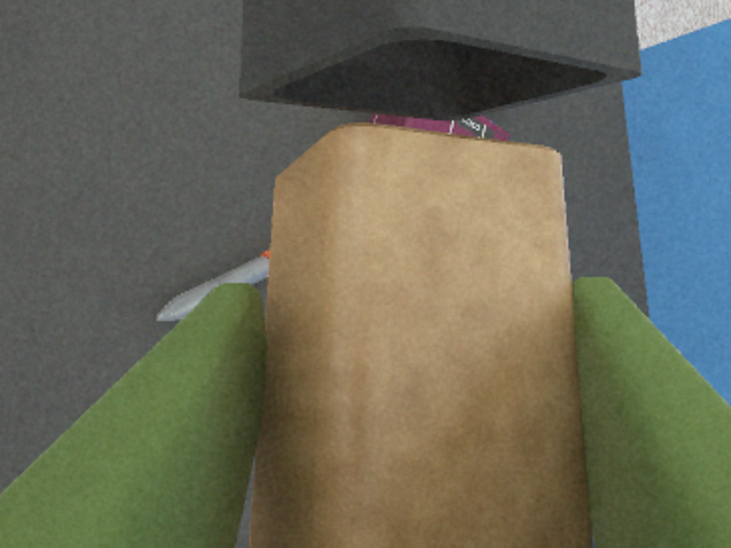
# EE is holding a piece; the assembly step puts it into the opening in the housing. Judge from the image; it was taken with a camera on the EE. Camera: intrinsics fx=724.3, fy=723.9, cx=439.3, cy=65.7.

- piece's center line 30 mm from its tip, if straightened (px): (418, 444)
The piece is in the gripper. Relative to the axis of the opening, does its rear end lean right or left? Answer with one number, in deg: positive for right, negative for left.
-1
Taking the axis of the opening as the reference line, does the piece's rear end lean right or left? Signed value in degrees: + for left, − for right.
1
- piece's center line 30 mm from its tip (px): (412, 452)
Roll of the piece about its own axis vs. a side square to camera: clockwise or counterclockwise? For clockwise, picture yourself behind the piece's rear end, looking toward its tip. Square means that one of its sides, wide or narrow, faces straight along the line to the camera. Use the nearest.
clockwise
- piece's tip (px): (411, 165)
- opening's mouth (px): (436, 86)
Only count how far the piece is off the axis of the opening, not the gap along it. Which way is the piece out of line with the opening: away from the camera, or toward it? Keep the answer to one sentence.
It is out of line away from the camera.
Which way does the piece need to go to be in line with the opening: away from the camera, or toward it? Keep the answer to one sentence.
It needs to go toward the camera.
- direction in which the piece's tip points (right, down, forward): [-0.02, -0.92, 0.38]
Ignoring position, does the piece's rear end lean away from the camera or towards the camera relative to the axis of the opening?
towards
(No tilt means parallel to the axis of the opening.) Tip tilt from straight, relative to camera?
8° away from the camera.
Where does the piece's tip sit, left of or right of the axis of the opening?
left
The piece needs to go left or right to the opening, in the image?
Right
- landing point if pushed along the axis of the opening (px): (410, 104)
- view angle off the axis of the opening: 77 degrees
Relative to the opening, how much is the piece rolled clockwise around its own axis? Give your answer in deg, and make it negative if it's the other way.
-13
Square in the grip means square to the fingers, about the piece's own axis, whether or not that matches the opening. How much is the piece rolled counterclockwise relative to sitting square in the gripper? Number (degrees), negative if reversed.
-27
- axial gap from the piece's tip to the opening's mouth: 7.2 mm
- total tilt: 8 degrees
